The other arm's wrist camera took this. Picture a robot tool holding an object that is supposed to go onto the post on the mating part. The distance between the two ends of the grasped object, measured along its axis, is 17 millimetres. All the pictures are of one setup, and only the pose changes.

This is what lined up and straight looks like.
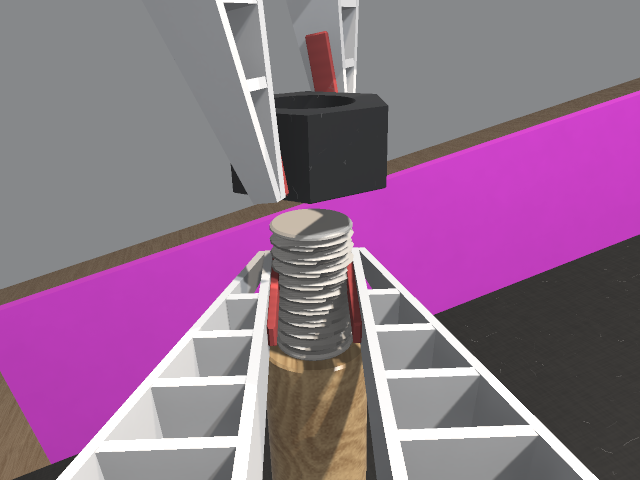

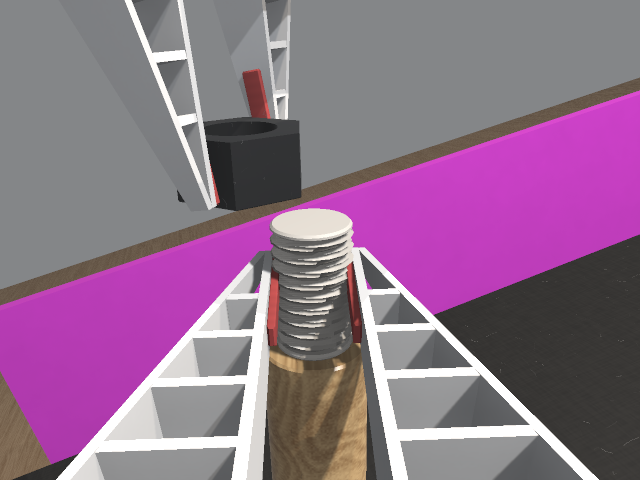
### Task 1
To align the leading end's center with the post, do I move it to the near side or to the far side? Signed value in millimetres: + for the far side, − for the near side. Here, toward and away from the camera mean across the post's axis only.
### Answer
-28

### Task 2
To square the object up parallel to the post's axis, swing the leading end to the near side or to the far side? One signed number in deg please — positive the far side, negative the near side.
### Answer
0
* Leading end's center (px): (243, 189)
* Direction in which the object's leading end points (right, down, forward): [0.02, 0.93, 0.38]
